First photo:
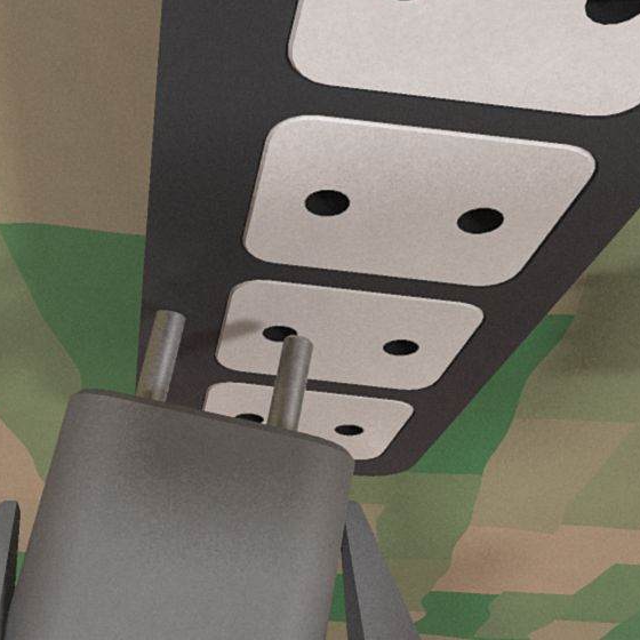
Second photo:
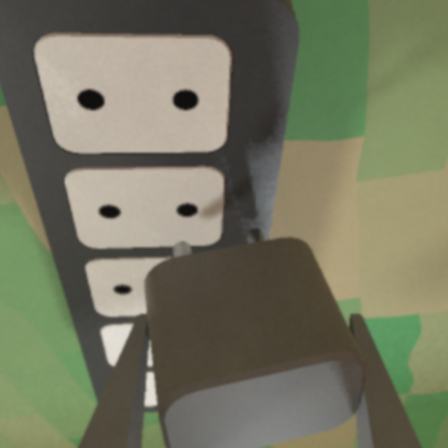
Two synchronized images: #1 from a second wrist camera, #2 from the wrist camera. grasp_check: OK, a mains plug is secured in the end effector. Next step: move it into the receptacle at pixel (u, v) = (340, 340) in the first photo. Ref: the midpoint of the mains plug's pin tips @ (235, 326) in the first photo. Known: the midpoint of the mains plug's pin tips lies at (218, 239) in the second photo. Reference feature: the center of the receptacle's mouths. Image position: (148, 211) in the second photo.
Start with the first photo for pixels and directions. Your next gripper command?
Tilt the mains plug's tail end 9° right and 10° toward the camera, pivoting on its tip. Turn it 4° clockwise, as seen from its tail end. Move the mains plug 15.8 mm right and 10.3 mm away from the camera. Then push it straight in.
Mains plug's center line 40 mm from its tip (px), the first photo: (171, 608)
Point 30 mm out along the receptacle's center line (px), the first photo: (340, 531)
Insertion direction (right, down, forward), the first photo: [0.09, -0.86, 0.51]
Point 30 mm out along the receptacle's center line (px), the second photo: (143, 317)
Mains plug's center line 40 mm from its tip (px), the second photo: (254, 368)
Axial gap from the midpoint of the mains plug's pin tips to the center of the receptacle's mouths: 3.7 mm
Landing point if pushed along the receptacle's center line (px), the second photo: (217, 228)
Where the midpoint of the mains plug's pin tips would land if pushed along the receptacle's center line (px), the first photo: (236, 304)

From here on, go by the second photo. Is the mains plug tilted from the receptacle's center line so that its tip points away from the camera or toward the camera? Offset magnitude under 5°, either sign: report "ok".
Away
